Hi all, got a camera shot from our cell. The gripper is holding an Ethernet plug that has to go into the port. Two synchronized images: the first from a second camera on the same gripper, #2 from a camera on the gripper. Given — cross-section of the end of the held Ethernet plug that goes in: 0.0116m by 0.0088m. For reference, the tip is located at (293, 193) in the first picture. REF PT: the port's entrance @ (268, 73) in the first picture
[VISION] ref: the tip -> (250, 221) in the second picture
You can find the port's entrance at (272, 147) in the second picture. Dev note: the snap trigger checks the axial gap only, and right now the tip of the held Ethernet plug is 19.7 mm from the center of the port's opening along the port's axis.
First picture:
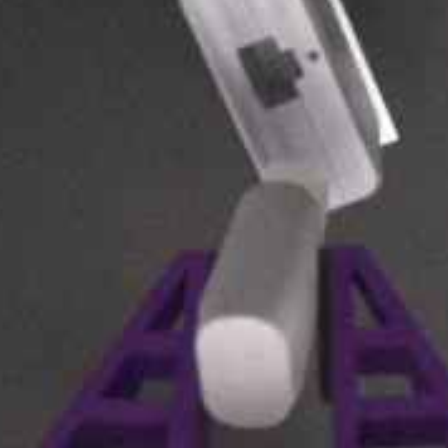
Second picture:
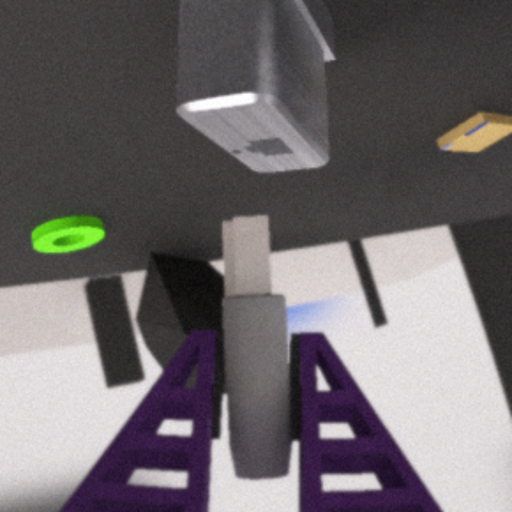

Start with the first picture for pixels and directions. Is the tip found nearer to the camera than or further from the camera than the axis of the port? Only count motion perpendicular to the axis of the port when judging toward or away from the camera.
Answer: Further
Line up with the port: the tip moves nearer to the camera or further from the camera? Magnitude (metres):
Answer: Nearer, 0.012 m
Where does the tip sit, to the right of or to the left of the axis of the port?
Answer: Right
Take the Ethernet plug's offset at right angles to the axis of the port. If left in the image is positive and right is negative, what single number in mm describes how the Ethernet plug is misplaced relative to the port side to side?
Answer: -9 mm
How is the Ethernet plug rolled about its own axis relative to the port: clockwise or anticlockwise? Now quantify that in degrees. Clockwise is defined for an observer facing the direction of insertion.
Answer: Clockwise, 19°
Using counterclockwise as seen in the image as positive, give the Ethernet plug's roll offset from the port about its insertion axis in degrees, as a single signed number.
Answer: -19
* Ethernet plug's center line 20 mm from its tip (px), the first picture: (277, 253)
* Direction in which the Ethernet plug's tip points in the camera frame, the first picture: [0.14, -0.25, 0.96]
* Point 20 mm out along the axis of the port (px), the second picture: (273, 234)
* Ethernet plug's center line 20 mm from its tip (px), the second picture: (255, 323)
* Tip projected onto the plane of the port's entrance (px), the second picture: (249, 126)
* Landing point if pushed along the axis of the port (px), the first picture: (301, 148)
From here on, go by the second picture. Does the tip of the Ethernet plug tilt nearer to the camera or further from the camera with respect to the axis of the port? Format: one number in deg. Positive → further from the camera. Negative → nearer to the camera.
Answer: 0
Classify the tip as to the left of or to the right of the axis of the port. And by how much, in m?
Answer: Left, 0.005 m
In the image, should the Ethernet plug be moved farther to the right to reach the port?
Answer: Yes
